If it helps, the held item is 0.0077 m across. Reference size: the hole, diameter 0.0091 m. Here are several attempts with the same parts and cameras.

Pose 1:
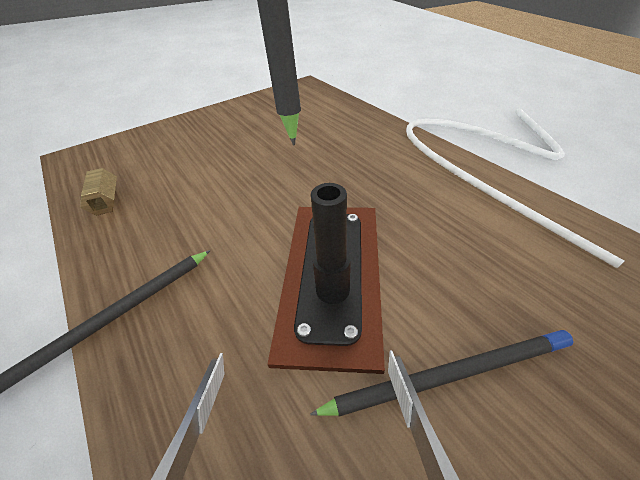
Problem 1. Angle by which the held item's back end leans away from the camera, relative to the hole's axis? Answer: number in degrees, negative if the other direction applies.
+5
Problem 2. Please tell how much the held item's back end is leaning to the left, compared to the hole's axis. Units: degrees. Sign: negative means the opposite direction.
+2
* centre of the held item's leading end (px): (293, 144)
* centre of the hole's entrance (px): (328, 193)
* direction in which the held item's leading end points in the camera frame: [0.07, 0.75, 0.66]

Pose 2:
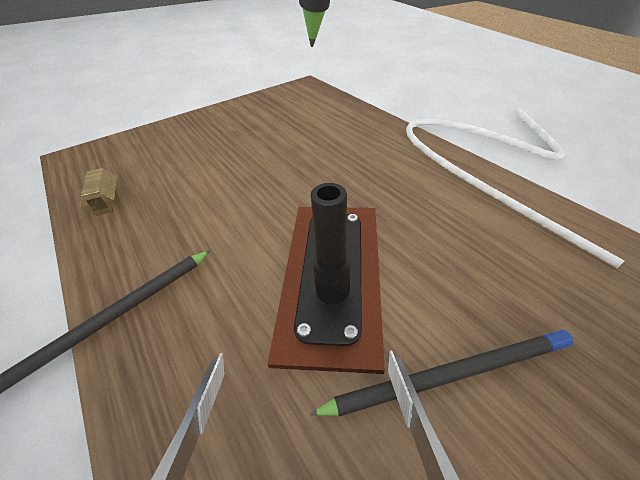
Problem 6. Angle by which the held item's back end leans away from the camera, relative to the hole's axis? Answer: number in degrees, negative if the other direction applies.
-20
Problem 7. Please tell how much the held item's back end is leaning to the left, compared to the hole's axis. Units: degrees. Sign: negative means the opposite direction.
-7
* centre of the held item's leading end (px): (311, 46)
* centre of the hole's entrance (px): (328, 193)
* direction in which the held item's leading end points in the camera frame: [-0.10, 0.41, 0.90]
